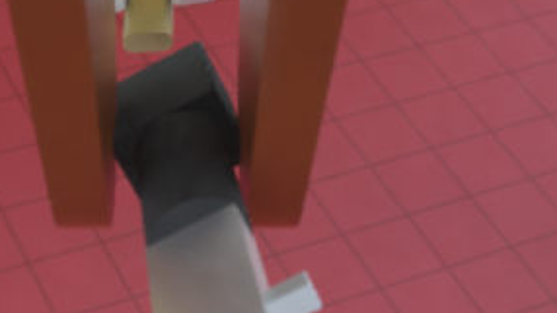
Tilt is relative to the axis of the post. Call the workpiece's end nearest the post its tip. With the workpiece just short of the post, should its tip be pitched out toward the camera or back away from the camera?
Out toward the camera
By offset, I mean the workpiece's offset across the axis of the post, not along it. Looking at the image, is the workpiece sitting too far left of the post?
No
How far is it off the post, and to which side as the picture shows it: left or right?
2.3 mm to the right
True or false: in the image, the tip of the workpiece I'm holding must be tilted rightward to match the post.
True
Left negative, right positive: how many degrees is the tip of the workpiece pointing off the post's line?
-4°
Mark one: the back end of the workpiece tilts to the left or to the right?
right
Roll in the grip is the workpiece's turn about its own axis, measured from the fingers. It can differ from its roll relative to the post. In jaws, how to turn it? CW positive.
+27°
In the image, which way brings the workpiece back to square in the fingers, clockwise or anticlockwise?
clockwise
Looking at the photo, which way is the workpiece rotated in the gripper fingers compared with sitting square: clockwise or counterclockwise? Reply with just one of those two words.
counterclockwise
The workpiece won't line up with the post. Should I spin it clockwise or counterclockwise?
Spin it 24° clockwise.
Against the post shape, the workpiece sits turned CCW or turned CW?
CCW
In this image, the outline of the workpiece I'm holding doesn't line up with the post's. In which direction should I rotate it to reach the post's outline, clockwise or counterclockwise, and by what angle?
Clockwise, 24°.
